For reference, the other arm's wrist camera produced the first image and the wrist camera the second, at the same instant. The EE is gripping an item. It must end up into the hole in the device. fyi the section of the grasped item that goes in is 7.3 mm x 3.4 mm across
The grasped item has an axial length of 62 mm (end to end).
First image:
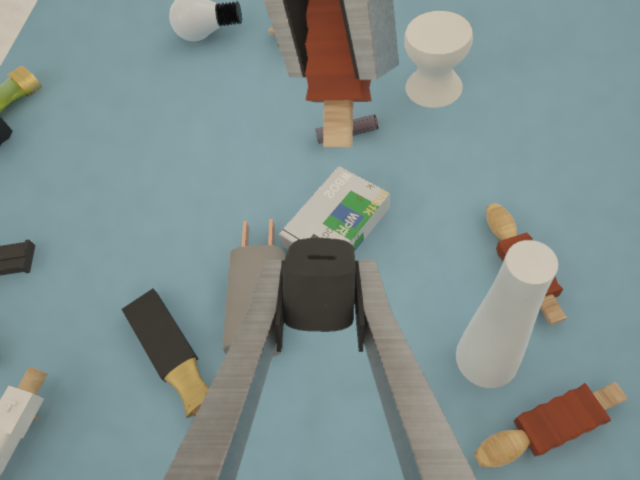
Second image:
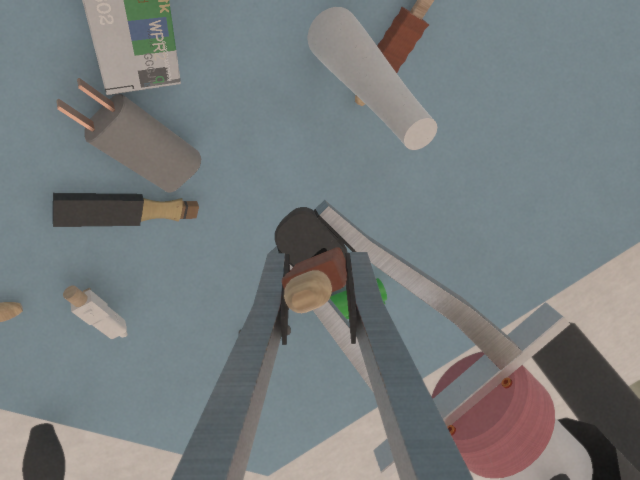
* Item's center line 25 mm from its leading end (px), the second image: (317,274)
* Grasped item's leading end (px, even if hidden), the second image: (324,263)
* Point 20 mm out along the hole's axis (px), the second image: (319,267)

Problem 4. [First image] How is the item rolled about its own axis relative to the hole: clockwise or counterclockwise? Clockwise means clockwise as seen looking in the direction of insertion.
Clockwise
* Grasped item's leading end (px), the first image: (337,147)

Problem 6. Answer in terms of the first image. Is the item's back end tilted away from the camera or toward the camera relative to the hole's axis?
Away
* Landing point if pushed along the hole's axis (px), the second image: (324,247)
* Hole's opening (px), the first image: (321,257)
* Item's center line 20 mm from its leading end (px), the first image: (339,65)
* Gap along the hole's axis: 29.2 mm
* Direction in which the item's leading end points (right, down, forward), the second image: [0.08, -0.08, 0.99]
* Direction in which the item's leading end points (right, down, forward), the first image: [-0.01, 0.98, 0.18]
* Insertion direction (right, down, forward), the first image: [-0.01, 0.96, 0.28]
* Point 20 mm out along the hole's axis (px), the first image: (322,183)

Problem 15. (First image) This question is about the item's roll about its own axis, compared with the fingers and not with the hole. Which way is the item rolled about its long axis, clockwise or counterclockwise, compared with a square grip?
Counterclockwise
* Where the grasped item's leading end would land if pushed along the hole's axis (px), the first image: (335,255)
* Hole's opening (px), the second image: (319,256)

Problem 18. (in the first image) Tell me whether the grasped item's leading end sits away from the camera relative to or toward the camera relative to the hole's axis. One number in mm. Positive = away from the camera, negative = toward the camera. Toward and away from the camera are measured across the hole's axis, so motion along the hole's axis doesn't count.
+1.4

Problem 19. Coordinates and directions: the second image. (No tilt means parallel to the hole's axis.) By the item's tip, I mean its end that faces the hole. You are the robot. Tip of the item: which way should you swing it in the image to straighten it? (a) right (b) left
b
